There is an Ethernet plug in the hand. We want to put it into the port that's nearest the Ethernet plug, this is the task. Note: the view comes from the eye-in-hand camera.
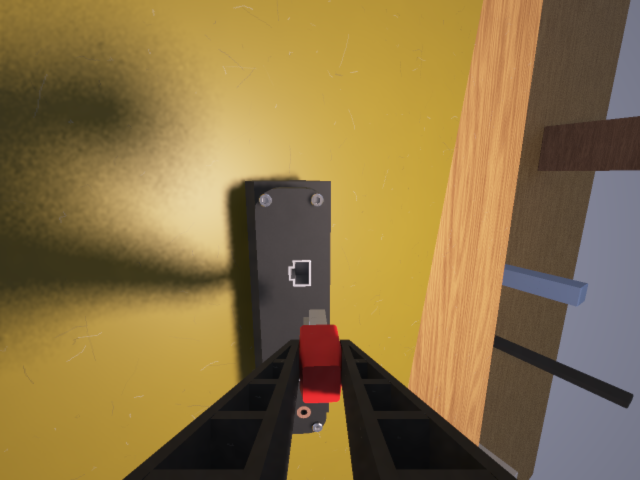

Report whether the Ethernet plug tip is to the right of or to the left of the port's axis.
Right

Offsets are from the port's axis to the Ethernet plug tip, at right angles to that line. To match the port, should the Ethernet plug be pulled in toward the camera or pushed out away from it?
Pulled in

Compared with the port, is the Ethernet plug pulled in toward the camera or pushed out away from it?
Pushed out

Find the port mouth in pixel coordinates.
(301, 273)

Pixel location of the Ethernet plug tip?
(316, 322)

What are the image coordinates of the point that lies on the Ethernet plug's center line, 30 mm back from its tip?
(320, 369)

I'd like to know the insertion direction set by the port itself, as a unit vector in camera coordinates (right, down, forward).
[-0.05, -0.22, 0.97]

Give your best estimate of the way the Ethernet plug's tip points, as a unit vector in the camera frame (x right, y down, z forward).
[-0.05, -0.22, 0.97]

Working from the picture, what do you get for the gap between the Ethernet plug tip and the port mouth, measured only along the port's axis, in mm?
32.2 mm

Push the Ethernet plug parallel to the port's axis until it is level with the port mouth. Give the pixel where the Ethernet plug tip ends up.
(314, 291)
